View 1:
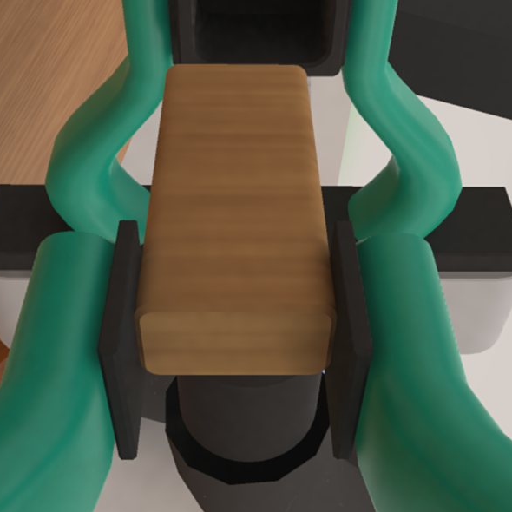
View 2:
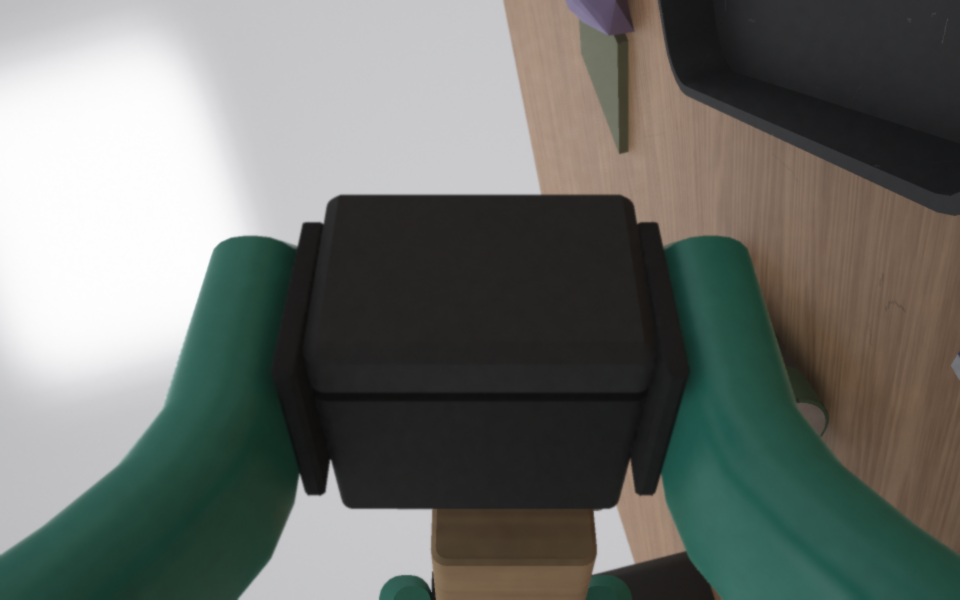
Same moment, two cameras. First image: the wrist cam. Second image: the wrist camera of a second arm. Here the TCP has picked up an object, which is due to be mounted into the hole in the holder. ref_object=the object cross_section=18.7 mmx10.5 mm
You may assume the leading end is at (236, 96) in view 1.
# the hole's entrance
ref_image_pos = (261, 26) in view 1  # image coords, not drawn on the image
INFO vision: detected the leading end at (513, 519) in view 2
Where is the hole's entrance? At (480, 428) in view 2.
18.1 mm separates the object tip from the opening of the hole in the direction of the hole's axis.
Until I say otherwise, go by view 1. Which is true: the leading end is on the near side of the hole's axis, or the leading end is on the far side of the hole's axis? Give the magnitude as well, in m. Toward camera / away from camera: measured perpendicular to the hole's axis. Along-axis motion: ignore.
Far side, 0.0008 m

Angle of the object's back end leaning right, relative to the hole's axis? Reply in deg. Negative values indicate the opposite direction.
0

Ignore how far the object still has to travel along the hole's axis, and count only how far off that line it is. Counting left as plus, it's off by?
3.8 mm

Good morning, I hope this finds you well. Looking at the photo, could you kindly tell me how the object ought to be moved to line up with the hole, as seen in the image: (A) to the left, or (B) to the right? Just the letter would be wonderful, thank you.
B

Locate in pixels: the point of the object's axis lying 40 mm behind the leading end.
(235, 320)

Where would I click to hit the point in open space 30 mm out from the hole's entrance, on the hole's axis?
(266, 142)

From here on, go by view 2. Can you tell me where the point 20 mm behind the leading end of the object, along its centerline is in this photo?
(508, 587)

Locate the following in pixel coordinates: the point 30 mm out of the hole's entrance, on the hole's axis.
(480, 554)

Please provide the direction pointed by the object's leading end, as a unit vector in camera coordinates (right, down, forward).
[0.00, -0.65, -0.76]

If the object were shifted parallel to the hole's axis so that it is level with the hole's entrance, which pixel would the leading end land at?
(518, 437)

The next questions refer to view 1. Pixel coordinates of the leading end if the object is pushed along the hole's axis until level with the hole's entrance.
(236, 32)

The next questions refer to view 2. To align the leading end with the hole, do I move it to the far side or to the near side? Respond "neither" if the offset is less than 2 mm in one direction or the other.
neither

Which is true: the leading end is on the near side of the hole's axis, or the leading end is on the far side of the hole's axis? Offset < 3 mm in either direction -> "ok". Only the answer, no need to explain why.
ok

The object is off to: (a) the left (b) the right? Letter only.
b
